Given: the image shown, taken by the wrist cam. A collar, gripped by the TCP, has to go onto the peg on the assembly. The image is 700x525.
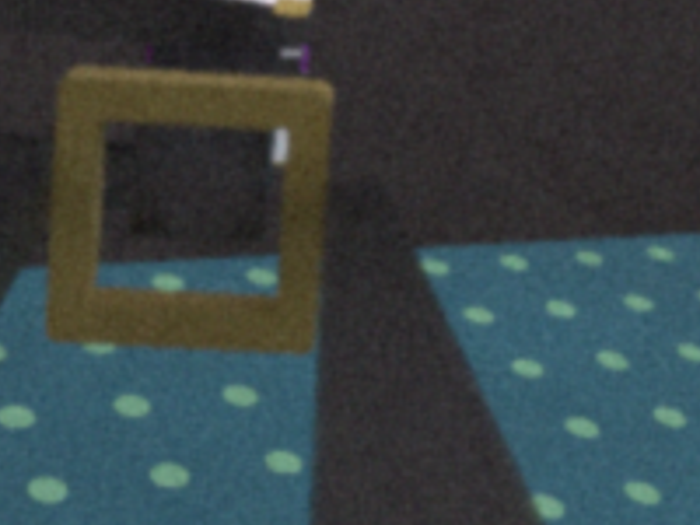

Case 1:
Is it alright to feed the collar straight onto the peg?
Yes. It's lined up and straight, so slide it straight on.
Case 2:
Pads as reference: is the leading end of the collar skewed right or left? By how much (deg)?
0 deg
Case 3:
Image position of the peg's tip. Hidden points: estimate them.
(199, 173)
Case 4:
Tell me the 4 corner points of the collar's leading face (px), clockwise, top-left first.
(67, 64), (333, 80), (315, 337), (52, 324)
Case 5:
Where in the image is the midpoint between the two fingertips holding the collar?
(190, 194)
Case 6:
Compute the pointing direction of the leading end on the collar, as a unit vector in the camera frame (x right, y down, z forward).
[-0.06, -0.07, 1.00]
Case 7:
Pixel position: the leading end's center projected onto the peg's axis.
(191, 201)
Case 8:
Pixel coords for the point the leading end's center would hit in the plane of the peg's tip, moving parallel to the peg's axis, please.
(201, 173)
